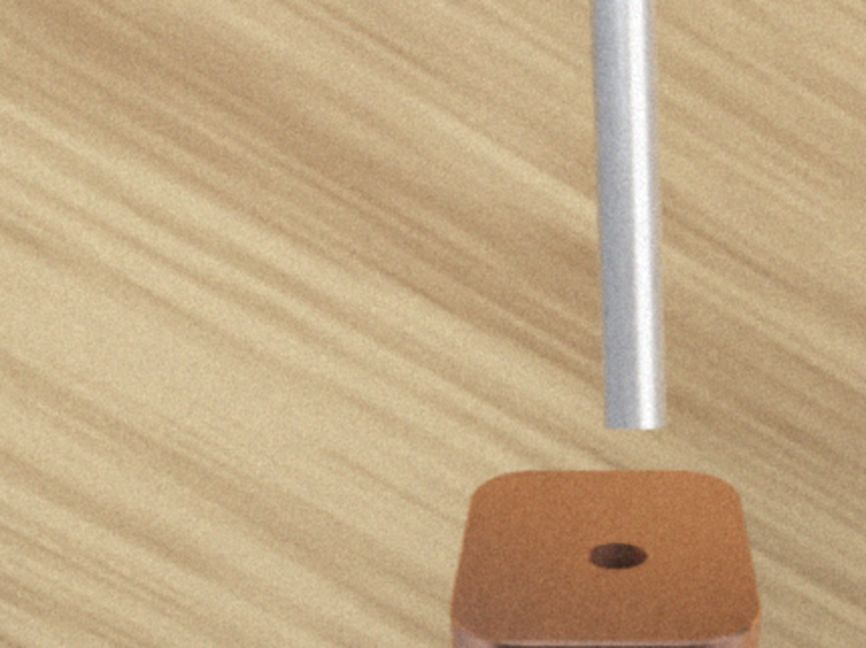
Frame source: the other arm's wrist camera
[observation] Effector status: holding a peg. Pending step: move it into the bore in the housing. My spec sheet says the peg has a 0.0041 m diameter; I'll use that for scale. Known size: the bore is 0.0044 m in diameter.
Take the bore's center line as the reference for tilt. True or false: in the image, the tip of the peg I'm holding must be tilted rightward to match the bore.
False

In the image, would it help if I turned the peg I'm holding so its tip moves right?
No
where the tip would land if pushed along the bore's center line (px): x=633, y=579
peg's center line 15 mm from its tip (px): x=628, y=184

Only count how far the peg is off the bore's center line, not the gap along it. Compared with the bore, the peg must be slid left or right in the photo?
Left

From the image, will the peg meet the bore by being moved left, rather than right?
Yes
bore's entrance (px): x=617, y=556

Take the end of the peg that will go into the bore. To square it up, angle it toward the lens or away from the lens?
Away from the lens

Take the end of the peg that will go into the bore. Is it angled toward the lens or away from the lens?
Toward the lens
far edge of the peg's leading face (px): x=635, y=425

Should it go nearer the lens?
No

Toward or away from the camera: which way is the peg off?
Toward the camera
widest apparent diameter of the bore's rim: 61 px
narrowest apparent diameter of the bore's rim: 27 px
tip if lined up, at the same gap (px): x=617, y=406
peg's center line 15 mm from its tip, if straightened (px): x=638, y=188
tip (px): x=635, y=426
